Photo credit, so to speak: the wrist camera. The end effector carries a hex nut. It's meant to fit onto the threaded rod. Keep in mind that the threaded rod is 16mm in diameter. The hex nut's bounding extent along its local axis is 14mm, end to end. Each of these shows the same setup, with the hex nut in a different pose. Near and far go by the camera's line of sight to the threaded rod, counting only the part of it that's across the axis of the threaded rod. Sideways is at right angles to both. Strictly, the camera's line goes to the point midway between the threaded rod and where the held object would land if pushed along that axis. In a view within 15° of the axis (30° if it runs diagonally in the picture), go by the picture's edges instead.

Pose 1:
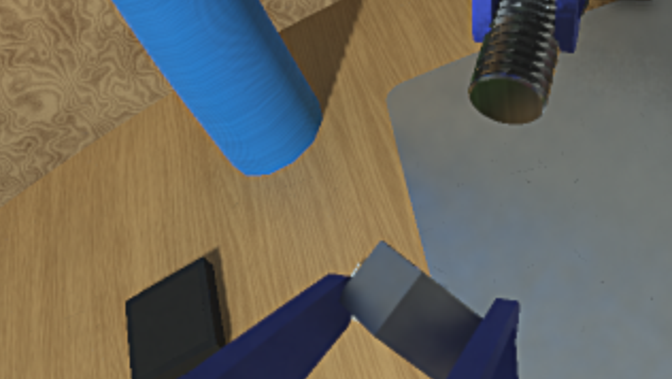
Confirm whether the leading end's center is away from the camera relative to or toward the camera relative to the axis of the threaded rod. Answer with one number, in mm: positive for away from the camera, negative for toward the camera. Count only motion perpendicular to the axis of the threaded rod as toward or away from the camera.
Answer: 11.1
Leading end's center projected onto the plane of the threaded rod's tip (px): (484, 129)

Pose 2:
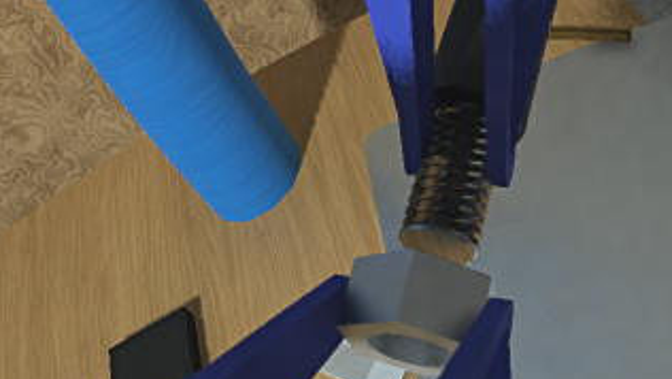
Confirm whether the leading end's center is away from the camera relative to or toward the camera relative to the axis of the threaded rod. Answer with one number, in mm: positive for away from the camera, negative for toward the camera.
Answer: 0.0
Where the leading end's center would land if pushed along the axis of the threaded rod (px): (437, 248)

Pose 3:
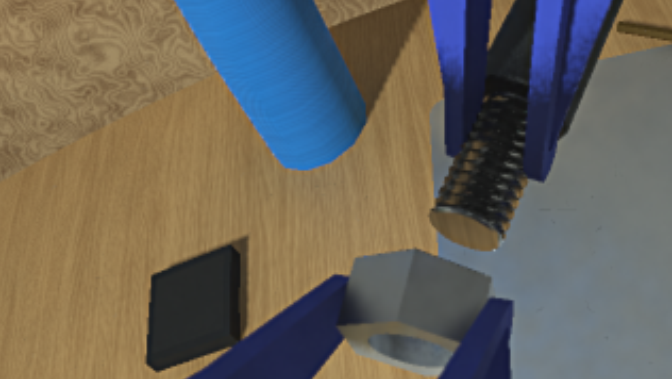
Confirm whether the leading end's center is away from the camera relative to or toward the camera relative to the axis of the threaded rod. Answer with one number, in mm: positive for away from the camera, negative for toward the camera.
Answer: -1.7
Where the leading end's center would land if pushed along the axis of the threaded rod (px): (454, 223)

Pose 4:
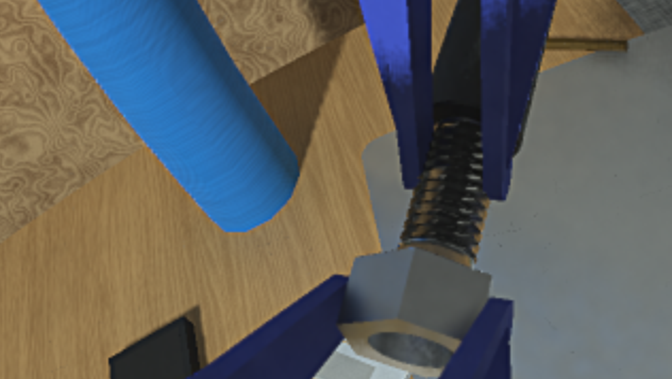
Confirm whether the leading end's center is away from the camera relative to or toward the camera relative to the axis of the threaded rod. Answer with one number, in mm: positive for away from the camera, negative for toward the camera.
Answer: -3.5
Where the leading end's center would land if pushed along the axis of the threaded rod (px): (435, 253)

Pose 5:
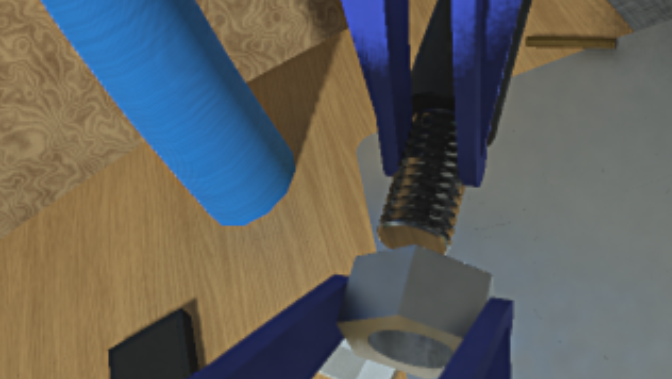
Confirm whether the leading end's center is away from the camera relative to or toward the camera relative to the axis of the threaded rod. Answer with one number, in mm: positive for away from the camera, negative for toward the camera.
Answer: -11.4
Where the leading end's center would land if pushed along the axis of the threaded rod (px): (443, 225)

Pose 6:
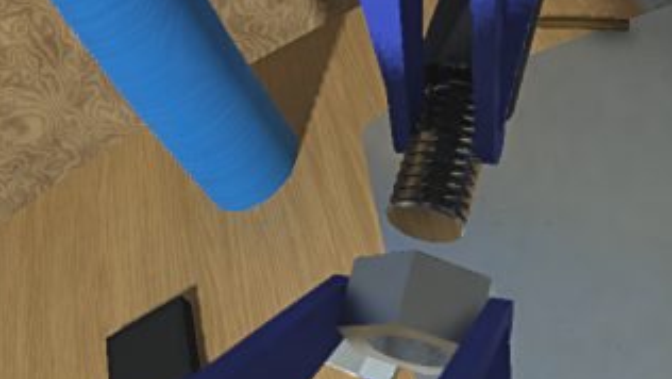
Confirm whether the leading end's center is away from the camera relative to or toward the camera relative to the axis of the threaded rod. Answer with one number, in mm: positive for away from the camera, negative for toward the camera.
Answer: 1.6
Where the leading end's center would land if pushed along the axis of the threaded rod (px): (441, 233)
